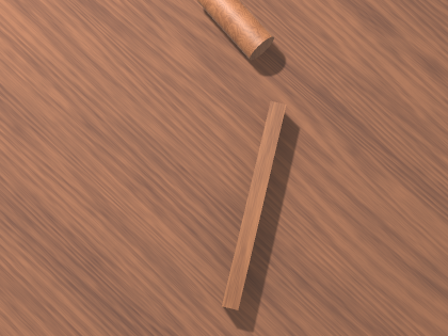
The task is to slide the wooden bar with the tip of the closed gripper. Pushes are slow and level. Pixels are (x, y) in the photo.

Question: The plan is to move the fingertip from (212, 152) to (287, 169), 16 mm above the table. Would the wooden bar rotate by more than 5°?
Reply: Yes
